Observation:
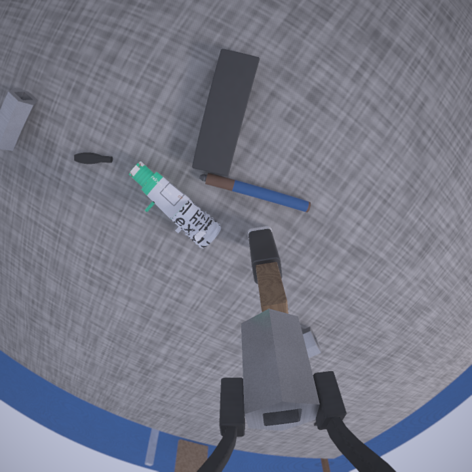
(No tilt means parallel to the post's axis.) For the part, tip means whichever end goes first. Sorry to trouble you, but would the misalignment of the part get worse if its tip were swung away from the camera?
No
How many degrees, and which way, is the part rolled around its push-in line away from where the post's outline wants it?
2.5° clockwise.
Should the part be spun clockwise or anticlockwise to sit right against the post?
anticlockwise
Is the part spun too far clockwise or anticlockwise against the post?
clockwise
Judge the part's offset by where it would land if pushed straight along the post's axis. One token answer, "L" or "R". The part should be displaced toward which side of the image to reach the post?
R
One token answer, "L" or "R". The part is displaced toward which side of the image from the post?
L
